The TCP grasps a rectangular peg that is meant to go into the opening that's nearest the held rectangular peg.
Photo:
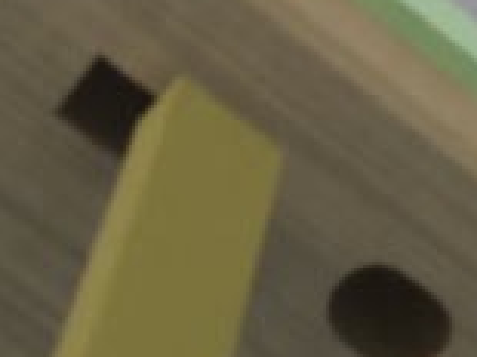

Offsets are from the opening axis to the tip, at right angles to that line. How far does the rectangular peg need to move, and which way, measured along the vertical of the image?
0.6 mm toward the top
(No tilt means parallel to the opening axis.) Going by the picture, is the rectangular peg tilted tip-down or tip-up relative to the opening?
tip-up
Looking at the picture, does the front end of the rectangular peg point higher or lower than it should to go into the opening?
higher
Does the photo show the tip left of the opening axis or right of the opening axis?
Right
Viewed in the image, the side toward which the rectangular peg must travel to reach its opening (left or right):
Left
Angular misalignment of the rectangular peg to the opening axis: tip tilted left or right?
Right
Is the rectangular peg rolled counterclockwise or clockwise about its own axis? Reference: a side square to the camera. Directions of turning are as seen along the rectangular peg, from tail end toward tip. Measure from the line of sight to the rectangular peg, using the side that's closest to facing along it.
Clockwise
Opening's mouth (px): [130, 123]
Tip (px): [211, 137]
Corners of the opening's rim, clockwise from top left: [99, 52], [207, 135], [160, 193], [53, 112]
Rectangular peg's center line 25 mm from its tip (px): [151, 332]
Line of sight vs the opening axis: 13.6°
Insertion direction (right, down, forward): [0.03, -0.37, 0.93]
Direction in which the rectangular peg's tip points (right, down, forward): [0.21, -0.56, 0.80]
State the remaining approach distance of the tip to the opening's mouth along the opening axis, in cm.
Hard to tell from nearly end-on: roughly 0.00 to 1.50 cm. A side view would settle it.
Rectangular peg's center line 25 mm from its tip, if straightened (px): [235, 243]
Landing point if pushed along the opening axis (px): [211, 133]
